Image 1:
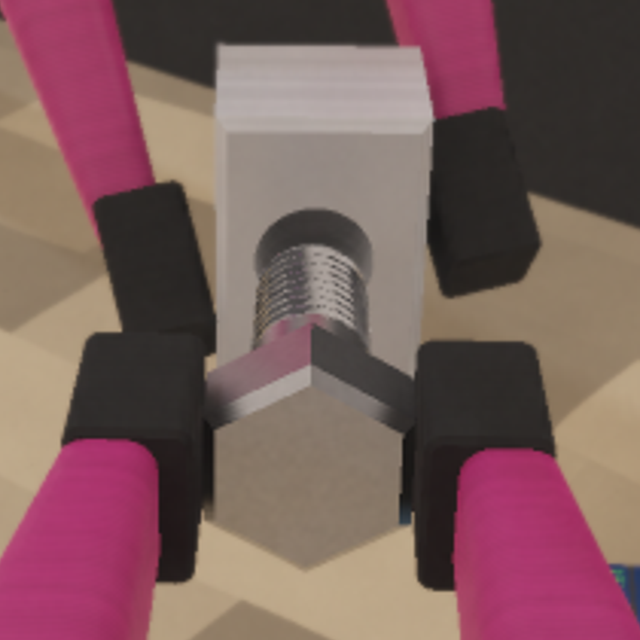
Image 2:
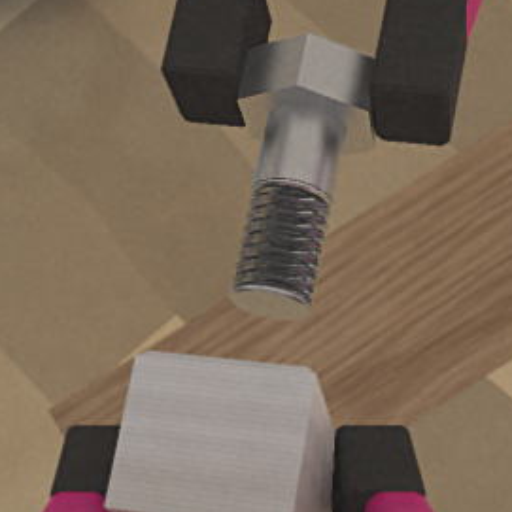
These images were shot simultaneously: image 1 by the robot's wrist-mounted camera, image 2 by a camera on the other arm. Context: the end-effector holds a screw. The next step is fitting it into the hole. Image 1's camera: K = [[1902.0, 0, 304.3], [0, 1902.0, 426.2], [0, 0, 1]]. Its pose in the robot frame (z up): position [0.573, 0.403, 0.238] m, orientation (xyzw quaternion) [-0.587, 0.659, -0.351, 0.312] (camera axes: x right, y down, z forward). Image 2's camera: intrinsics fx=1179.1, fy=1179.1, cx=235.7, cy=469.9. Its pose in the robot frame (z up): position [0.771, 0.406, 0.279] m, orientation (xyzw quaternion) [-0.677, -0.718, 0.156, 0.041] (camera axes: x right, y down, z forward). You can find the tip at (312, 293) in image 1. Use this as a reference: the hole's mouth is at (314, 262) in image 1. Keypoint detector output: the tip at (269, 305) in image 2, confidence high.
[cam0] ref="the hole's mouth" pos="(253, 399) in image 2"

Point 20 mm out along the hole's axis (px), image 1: (320, 374)
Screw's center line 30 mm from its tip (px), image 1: (308, 474)
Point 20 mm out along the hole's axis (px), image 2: (281, 242)
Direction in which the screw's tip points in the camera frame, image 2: [-0.20, 0.96, -0.18]
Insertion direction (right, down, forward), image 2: [-0.17, 0.96, -0.24]
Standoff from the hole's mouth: 10.7 mm
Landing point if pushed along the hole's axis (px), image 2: (254, 392)
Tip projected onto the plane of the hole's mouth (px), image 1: (309, 237)
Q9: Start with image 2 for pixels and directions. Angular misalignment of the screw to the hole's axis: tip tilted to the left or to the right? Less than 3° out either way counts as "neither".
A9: neither
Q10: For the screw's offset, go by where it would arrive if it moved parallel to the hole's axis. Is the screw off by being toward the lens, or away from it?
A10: Toward the lens, 2.7 mm.
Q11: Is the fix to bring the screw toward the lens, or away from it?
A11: Away from the lens, 2.7 mm.
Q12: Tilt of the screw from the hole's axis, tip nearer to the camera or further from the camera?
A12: Further
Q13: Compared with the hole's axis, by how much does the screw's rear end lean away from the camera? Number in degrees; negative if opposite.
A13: -3
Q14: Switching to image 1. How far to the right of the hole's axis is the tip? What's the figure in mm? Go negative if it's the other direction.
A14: -0.3
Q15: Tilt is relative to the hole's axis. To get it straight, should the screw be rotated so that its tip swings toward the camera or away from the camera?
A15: Toward the camera
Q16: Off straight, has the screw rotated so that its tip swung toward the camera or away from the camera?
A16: Away from the camera
